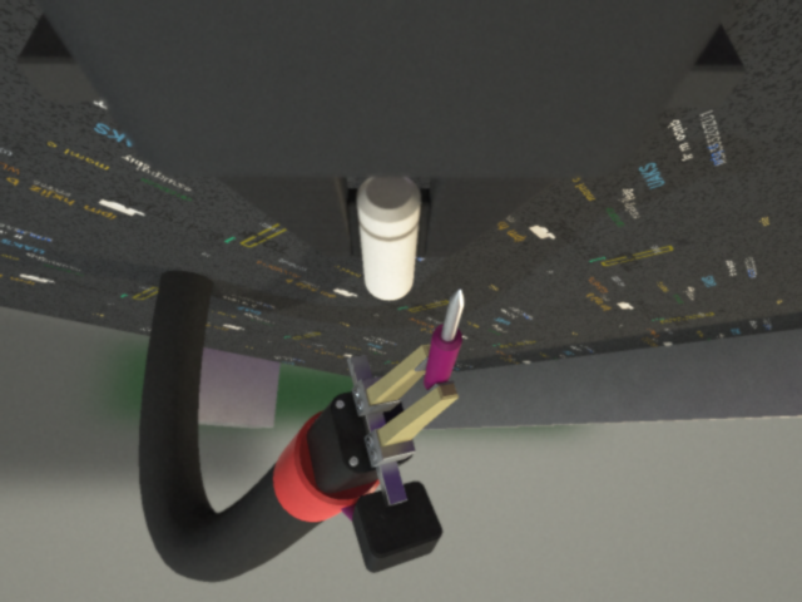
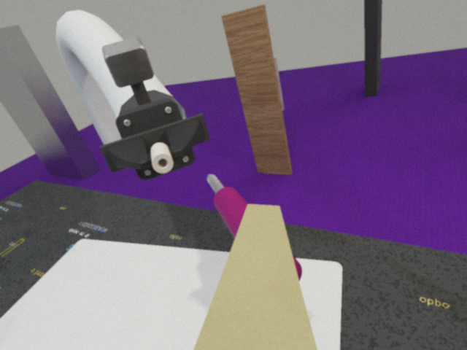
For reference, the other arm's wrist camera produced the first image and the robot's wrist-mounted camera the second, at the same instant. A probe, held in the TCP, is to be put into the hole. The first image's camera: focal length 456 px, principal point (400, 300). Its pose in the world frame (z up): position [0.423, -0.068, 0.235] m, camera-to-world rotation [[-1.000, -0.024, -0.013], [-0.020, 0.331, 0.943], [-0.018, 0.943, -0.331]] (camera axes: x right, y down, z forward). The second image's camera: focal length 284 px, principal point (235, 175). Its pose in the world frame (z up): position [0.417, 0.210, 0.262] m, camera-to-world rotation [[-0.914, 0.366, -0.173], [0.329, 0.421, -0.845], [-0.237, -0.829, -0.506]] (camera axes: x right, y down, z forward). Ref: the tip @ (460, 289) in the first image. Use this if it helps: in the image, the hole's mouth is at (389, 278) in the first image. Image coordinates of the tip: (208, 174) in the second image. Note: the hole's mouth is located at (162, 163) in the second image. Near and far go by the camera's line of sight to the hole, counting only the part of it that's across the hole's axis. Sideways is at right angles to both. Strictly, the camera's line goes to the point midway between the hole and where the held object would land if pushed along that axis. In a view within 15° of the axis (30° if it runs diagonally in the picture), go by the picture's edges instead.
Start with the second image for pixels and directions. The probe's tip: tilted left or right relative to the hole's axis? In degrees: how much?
0 degrees
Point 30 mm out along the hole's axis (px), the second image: (166, 179)
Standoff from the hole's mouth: 22.4 mm
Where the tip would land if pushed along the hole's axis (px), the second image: (201, 164)
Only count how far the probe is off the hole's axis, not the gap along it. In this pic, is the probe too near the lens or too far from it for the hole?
Too far
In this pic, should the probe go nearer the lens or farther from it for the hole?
Nearer
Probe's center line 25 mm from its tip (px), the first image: (451, 323)
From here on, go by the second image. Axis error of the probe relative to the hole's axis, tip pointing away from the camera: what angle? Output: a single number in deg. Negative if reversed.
1
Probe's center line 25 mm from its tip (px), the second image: (219, 189)
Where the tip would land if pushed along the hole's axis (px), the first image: (471, 250)
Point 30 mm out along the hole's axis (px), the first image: (389, 324)
